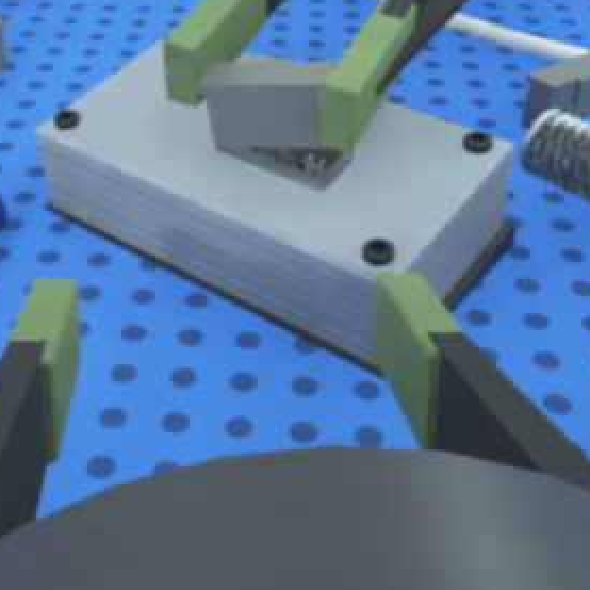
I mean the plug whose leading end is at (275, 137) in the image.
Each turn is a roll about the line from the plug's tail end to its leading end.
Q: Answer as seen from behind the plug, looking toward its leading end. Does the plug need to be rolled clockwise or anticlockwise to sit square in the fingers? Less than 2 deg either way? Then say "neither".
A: clockwise

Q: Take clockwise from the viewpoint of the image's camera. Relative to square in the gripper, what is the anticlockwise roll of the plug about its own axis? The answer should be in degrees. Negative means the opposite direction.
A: +11
